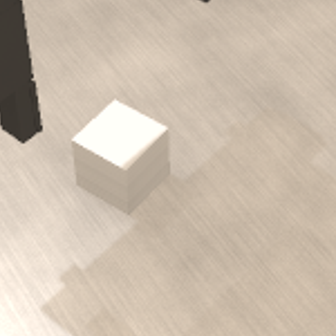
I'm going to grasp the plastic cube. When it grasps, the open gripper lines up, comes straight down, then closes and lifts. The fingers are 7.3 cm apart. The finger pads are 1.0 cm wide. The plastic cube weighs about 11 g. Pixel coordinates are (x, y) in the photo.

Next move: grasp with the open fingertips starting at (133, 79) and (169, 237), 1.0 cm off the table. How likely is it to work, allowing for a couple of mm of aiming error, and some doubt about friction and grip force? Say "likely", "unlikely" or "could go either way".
unlikely
